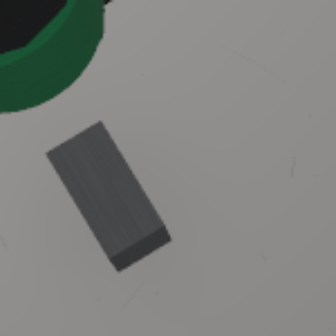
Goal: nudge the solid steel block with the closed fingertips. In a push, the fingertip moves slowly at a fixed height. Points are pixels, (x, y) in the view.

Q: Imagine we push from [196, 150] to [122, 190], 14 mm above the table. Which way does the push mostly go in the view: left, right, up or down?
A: left

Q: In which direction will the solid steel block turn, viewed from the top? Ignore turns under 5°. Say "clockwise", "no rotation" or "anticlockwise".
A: no rotation
